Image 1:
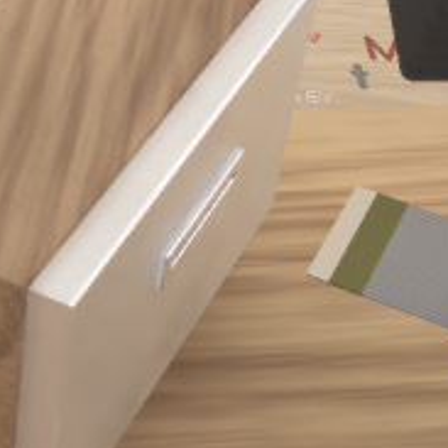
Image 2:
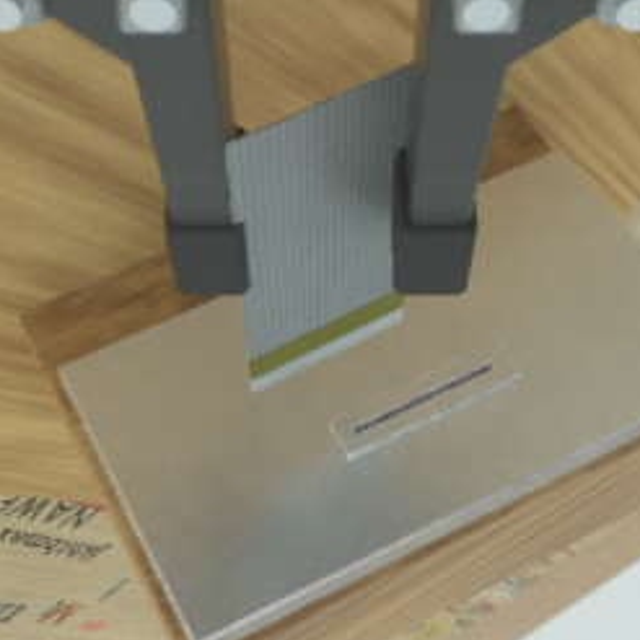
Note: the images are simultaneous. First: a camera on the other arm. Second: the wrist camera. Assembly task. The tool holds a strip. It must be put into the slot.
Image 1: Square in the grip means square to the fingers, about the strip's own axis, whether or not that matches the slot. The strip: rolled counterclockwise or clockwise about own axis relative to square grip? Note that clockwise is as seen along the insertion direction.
Counterclockwise

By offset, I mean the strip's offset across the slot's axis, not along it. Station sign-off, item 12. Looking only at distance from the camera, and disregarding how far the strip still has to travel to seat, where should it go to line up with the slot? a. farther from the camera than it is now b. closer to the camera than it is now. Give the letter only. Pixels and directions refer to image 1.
b

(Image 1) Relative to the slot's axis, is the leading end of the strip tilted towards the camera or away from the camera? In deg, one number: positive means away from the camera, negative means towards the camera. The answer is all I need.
0.0

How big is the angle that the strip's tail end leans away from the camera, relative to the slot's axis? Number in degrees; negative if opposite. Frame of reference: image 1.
0.0

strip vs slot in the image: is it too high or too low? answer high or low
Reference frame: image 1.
high

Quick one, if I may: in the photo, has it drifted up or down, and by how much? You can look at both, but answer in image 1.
Up, 6 mm
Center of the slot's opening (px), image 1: [205, 218]
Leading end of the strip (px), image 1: [332, 228]
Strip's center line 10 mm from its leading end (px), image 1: [385, 248]
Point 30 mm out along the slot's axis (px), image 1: [370, 279]
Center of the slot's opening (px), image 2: [425, 397]
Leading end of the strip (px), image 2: [327, 354]
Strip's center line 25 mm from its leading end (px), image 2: [327, 266]
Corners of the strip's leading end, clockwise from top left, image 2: [254, 388], [396, 319], [398, 321], [256, 391]
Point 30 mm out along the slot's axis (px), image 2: [439, 304]
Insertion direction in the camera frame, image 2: [0.00, 0.47, 0.88]
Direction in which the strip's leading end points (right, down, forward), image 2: [0.00, 0.47, 0.88]
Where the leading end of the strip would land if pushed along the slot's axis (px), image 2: [327, 409]
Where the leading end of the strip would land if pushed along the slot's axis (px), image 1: [234, 193]
